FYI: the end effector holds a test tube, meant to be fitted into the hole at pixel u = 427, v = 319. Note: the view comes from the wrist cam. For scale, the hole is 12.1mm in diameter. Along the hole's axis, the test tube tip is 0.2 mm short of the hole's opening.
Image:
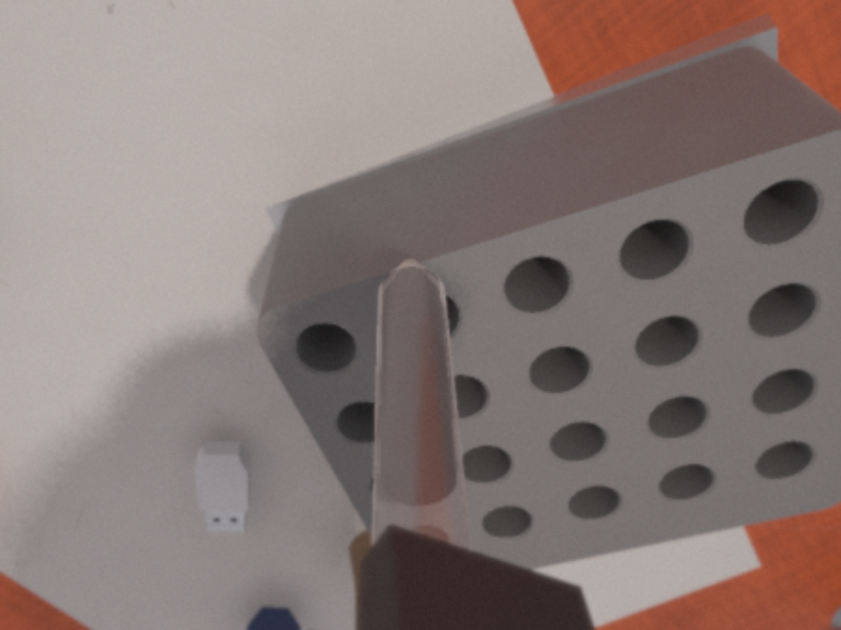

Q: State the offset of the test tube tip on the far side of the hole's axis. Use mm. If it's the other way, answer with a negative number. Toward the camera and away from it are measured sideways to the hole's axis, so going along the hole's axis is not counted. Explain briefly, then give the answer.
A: Tip at (410, 265), hole at (427, 319)
Gap along the axis ≈ 0.2 mm
Pushed straight in, it lands at (410, 265)
Its miss has a component of 55.6 px toward the camera
Scale that way ≈ 4.58 px/mm
Offset = 55.6 / 4.58 = 12.1 mm
Answer: -12.1
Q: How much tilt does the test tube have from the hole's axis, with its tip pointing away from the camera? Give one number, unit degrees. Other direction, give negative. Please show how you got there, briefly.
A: If it were straight, the test tube would be seen about 30° from end-on
It's seen about 30° from end-on
Its back end leans 30 - 30 = 0°
Answer: 0
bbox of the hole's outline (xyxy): [396, 292, 459, 345]
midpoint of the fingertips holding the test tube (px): (425, 625)
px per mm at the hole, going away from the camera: 4.3
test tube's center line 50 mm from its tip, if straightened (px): (417, 459)
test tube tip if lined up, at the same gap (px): (428, 320)
